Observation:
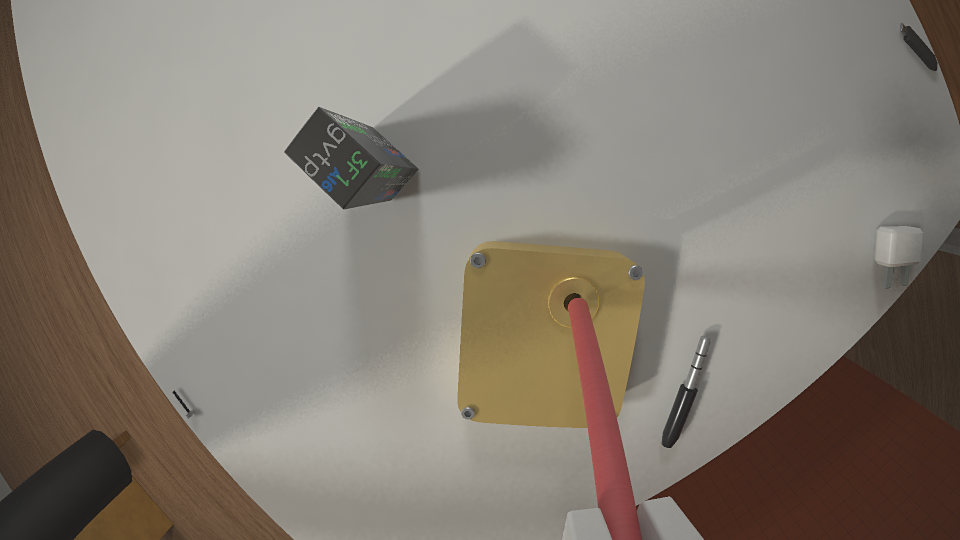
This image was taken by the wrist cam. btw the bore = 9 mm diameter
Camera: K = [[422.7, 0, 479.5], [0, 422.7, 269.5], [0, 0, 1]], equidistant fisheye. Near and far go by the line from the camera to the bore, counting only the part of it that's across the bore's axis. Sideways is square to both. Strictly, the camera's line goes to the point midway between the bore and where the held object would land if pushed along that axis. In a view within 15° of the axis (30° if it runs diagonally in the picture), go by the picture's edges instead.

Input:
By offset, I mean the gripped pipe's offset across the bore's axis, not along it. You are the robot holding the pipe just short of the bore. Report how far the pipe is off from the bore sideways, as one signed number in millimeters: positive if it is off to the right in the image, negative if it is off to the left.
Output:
+0.7 mm

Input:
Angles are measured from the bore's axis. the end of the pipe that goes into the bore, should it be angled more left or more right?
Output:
left

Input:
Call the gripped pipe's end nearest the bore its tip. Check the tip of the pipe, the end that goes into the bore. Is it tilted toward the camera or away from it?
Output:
Toward the camera

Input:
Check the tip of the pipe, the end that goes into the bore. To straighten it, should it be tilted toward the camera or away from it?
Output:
Away from it
